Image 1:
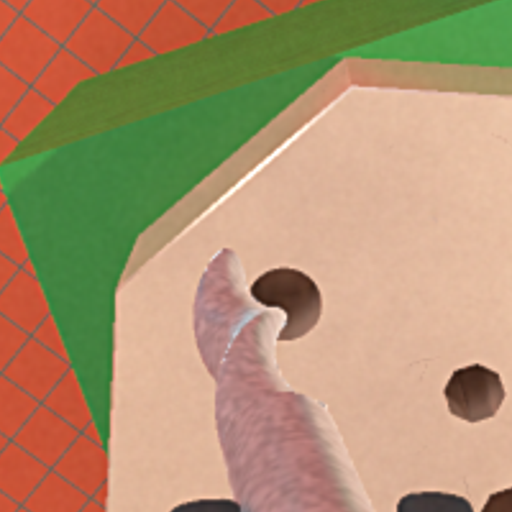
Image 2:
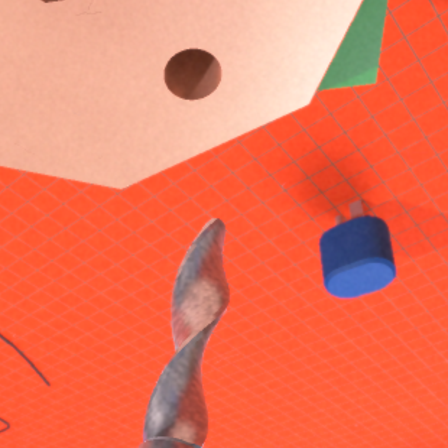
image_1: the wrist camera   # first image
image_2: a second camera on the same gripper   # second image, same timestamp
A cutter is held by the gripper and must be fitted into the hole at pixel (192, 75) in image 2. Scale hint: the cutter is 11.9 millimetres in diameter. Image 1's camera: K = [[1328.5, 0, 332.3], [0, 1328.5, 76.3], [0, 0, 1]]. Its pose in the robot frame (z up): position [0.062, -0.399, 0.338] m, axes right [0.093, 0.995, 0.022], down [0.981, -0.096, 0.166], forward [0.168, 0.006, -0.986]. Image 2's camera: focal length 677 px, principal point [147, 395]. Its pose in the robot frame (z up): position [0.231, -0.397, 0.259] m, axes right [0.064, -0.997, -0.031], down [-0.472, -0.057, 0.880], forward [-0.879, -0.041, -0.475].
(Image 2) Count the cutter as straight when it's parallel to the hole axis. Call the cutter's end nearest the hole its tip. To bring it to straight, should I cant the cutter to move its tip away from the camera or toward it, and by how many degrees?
Tip toward the camera, 1.6°

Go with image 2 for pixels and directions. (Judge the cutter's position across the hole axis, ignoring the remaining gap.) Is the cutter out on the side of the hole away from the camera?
Yes

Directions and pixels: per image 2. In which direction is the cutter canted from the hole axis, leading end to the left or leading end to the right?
right

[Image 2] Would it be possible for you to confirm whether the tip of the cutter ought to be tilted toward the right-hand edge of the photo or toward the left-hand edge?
It ought to be tilted toward the left-hand edge.
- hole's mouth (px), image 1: [284, 304]
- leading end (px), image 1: [227, 288]
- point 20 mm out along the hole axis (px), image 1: [282, 348]
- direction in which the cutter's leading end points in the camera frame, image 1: [-0.18, -0.15, 0.97]
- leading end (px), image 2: [212, 237]
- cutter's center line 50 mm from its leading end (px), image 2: [172, 444]
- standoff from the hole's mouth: 3.3 cm
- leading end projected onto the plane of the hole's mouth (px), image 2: [210, 131]
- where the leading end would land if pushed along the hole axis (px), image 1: [238, 224]

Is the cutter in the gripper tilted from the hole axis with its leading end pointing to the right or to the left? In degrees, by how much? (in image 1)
left, 9.0 deg

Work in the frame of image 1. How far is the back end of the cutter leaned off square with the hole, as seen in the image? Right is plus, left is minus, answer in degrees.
9.0°

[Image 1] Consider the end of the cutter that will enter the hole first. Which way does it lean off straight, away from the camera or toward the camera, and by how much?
Away from the camera, 1.5°
